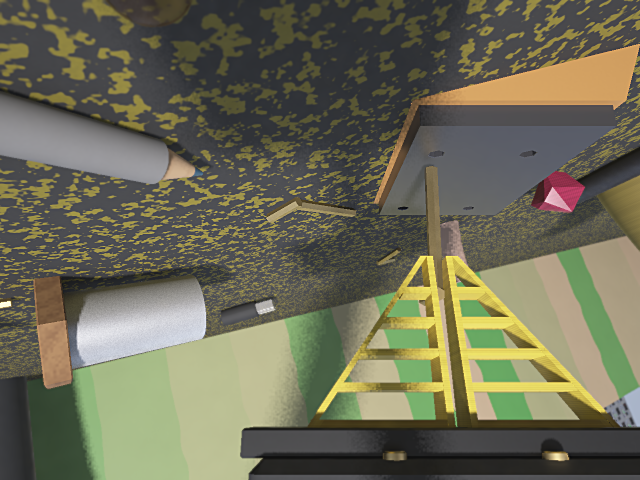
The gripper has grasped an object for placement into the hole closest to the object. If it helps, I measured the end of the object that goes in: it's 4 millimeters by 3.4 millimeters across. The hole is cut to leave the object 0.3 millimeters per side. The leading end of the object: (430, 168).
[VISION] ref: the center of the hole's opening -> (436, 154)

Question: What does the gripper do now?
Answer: Shift the object 2 mm right and 5 mm toward the camera. Then slide it straight in.
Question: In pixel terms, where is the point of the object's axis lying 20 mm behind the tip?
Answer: (433, 231)
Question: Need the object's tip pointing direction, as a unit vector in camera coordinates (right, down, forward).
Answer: [0.03, -0.97, 0.25]
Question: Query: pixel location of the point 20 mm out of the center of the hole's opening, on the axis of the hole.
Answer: (441, 219)
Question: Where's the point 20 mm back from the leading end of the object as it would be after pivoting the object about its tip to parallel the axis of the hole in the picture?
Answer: (435, 231)
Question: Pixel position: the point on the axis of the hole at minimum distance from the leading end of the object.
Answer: (436, 160)
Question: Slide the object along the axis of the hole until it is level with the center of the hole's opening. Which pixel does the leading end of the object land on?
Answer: (430, 162)
